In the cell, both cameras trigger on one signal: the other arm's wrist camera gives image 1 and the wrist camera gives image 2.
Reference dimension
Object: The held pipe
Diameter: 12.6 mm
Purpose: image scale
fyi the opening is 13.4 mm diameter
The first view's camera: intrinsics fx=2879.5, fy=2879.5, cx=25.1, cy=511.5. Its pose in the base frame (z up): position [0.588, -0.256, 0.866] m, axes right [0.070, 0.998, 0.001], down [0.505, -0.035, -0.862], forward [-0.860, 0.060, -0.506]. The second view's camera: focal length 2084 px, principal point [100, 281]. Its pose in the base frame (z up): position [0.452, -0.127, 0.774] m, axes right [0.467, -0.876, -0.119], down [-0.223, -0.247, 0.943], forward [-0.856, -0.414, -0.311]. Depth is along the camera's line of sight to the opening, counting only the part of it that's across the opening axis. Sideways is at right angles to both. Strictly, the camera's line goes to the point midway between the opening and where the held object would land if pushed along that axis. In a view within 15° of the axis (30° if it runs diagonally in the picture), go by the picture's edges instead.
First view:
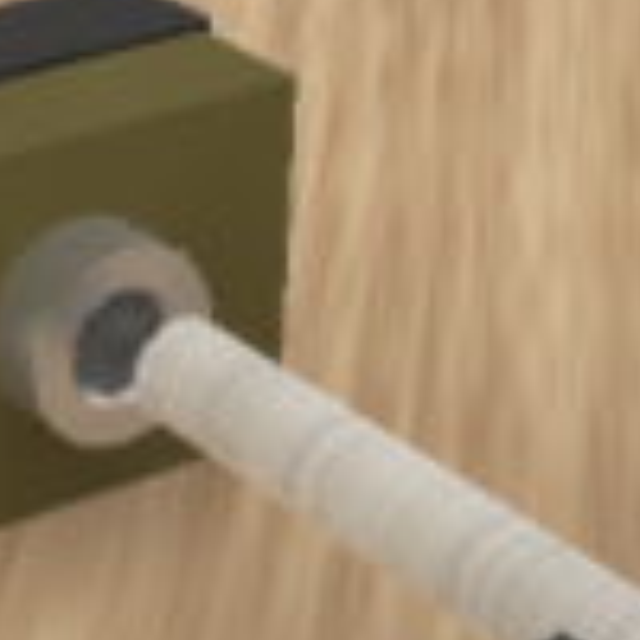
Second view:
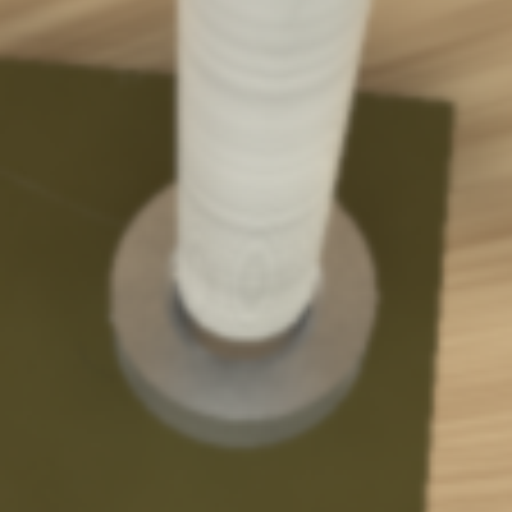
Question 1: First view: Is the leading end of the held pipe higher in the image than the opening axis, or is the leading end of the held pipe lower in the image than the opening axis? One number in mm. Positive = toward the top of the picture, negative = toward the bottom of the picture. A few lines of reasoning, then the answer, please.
Leading end at [178, 367], opening at [124, 347]
Gap along the axis ≈ 10.6 mm
Pushed straight in, it lands at [124, 333]
Its miss has a component of 11.8 px toward the top of the picture
Scale that way ≈ 8.48 px/mm
Offset = 11.8 / 8.48 = 1.4 mm
So: 1.4

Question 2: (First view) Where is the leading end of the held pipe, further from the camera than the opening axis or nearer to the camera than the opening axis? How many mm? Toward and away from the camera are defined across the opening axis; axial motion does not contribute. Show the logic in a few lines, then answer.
The first view: leading end at [178, 367], opening at [124, 347]
The second view: leading end at [245, 273], opening at [243, 290]
Let g be the gap along the axis, d the offset away from the first view's camera, and s the offset downward in the first view
s ≈ -1.4 mm
In the first view it looks 6.5 mm out along the axis: 0.7 g + 0.72 d = 6.5
In the second view it looks 0.1 mm across the axis (right is positive): -0.76 d + 0.65 s = 0.1
Solving: g = 10.7 mm, d = -1.3 mm
So: nearer, 1.3 mm
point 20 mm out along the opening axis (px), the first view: [227, 414]
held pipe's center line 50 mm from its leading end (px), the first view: [467, 555]
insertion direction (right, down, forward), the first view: [-0.56, -0.42, 0.72]
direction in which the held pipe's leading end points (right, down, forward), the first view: [-0.56, -0.42, 0.71]
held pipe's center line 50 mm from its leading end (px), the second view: [269, 37]
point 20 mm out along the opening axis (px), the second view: [250, 218]
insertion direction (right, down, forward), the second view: [0.03, 0.32, 0.95]
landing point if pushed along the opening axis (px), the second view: [242, 309]
